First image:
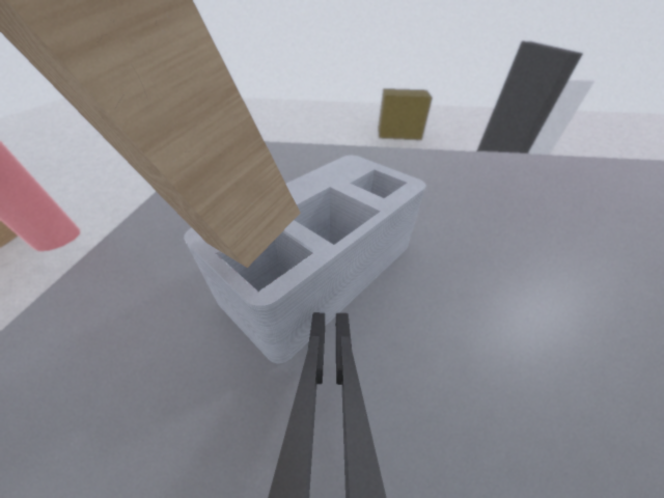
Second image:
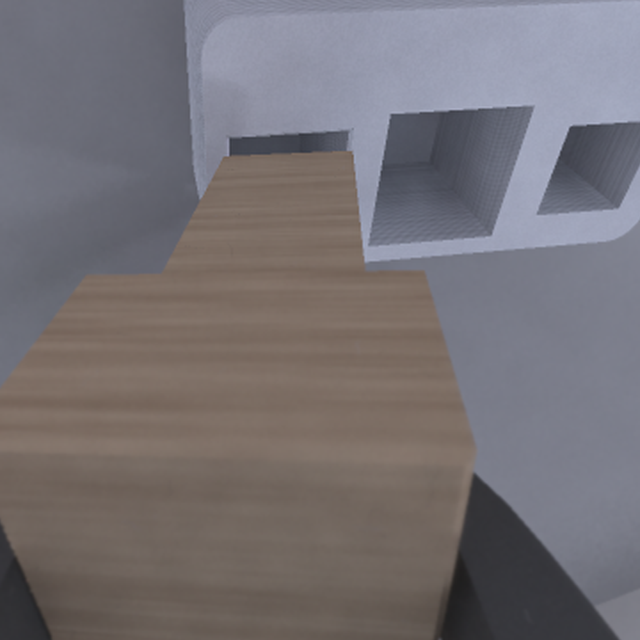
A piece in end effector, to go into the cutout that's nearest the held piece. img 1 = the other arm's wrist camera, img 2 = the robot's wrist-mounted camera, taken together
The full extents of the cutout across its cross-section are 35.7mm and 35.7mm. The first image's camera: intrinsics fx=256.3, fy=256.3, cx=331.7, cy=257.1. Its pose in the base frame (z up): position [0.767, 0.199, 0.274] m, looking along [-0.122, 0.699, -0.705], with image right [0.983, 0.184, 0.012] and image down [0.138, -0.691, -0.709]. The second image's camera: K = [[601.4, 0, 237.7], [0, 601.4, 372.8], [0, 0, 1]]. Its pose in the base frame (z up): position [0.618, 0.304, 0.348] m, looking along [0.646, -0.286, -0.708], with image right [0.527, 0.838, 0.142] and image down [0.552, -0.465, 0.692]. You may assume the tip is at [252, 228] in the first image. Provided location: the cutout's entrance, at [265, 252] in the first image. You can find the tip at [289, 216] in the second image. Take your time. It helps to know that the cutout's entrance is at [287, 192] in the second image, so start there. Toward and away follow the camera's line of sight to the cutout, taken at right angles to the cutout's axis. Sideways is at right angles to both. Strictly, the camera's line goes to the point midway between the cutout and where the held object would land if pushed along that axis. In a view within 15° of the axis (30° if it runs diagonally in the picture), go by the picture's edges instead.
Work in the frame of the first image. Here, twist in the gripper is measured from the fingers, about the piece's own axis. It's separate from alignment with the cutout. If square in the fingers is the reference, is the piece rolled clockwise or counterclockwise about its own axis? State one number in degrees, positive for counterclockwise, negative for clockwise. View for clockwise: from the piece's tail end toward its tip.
0

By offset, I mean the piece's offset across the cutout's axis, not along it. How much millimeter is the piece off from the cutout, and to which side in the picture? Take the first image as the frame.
3.5 mm to the left

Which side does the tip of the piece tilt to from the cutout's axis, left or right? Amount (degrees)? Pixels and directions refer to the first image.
right, 18°

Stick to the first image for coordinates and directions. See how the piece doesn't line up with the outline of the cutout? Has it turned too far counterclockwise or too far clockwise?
counterclockwise
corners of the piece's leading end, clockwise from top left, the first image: [206, 243], [256, 198], [300, 212], [247, 267]
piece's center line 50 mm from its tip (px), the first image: [176, 125]
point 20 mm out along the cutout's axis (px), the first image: [258, 222]
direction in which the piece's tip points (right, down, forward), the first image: [0.29, 0.62, 0.73]
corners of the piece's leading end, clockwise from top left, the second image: [223, 156], [352, 150], [349, 270], [233, 272]
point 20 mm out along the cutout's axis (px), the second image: [301, 225]
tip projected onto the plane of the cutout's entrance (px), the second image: [277, 188]
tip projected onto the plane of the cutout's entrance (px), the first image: [259, 254]

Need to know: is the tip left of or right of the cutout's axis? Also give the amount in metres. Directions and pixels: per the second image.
left, 0.0021 m

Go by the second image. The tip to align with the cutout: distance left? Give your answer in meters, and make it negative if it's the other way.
-0.0021
